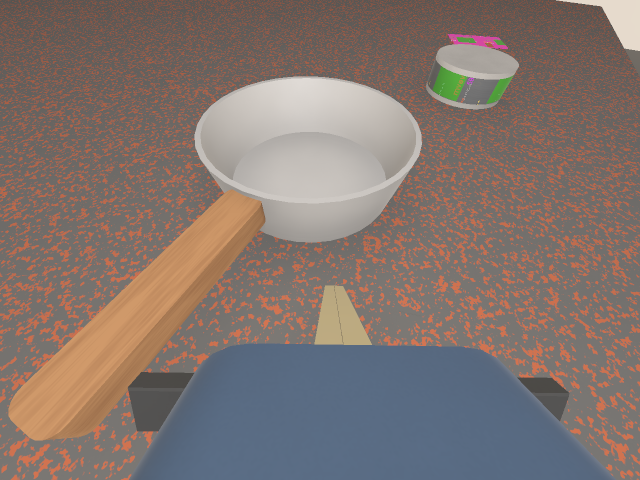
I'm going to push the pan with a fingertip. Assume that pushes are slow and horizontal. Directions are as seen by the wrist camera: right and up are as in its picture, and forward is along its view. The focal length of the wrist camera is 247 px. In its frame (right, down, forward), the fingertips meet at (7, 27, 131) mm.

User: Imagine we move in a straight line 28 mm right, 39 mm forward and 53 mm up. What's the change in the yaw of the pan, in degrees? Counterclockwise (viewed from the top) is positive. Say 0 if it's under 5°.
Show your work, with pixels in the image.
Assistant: The push goes from (333, 291) to (371, 202).
In the image, it goes mostly up.
The center of mass is at (305, 166).
The push's line passes right of the center of mass.
Pushing up, right of the center of mass, turns it counterclockwise.
Answer: 15

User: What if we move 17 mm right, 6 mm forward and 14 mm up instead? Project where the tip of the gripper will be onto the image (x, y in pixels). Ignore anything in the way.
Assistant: (362, 264)

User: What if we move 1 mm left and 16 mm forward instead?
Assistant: (330, 286)
